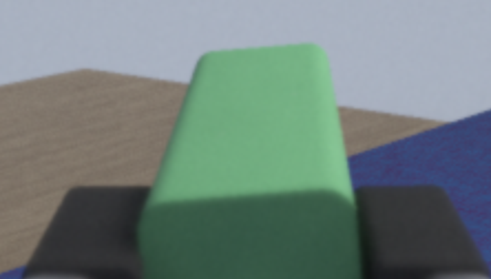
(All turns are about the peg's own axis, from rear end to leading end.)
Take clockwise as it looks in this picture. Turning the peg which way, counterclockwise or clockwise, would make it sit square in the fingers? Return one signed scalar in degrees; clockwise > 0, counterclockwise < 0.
5

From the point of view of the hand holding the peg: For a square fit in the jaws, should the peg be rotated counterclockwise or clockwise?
Clockwise
